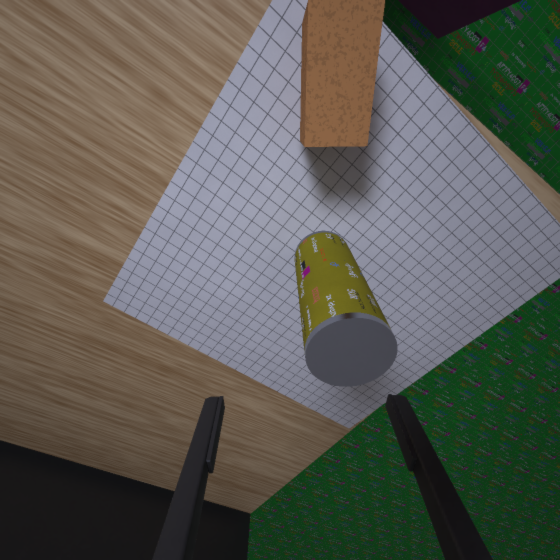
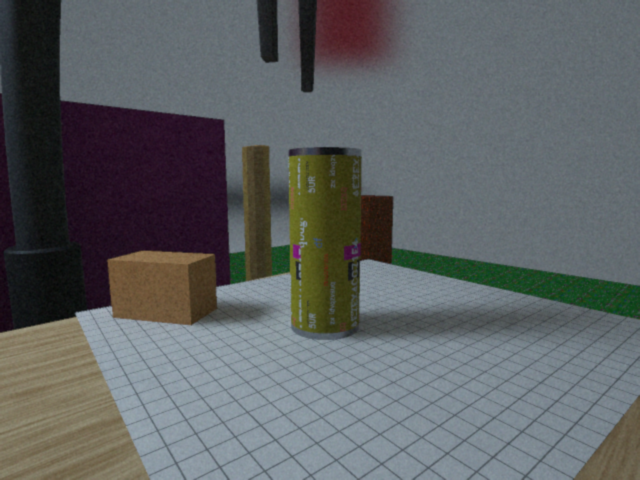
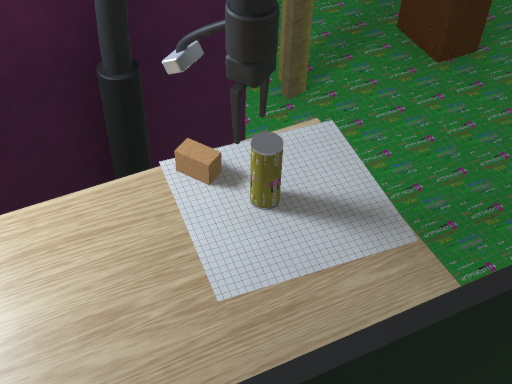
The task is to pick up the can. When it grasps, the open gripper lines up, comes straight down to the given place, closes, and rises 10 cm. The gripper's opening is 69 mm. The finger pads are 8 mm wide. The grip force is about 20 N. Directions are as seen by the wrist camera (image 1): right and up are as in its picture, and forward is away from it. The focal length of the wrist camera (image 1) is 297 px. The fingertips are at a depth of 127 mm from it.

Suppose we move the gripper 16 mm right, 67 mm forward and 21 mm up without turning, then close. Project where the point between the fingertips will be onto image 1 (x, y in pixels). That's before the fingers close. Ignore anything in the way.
(320, 327)

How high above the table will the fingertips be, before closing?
108 mm

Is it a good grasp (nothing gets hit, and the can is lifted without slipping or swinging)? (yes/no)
no

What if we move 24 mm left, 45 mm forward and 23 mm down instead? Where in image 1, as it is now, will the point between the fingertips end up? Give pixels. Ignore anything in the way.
(256, 407)

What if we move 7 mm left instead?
(287, 400)

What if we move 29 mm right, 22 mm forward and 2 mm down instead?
(359, 385)

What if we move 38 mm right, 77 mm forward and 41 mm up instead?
(350, 295)

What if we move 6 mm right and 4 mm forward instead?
(318, 396)

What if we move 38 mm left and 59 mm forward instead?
(235, 362)

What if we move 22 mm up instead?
(305, 348)

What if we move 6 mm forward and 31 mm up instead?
(304, 326)
